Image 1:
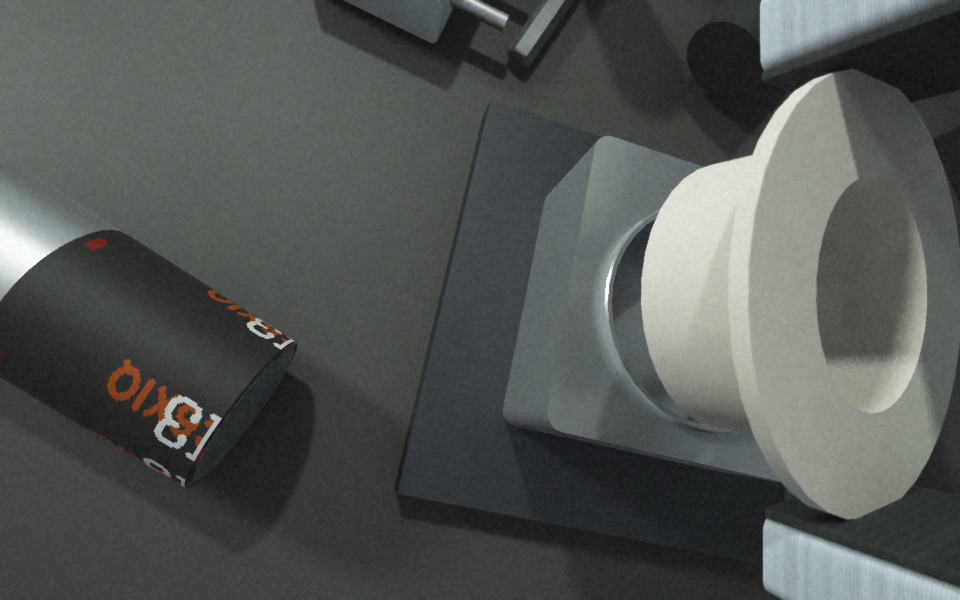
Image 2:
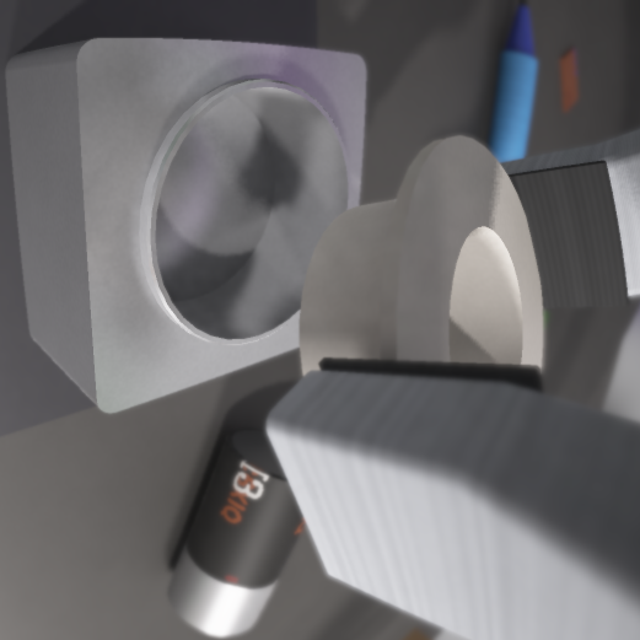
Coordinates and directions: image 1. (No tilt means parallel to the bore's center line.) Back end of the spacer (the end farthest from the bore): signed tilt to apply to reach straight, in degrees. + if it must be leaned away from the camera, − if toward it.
-16°
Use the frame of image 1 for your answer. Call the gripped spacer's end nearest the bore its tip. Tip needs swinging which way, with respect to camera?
Away from the camera.
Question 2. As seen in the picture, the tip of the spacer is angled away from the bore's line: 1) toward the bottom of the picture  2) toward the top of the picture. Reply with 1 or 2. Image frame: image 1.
2
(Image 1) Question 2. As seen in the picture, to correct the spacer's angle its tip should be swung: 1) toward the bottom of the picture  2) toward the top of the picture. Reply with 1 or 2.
1
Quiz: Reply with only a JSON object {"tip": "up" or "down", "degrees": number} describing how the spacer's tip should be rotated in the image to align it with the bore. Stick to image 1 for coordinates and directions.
{"tip": "down", "degrees": 14}
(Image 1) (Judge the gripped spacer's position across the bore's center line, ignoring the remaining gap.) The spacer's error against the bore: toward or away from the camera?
Toward
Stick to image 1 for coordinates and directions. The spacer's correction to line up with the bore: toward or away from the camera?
Away
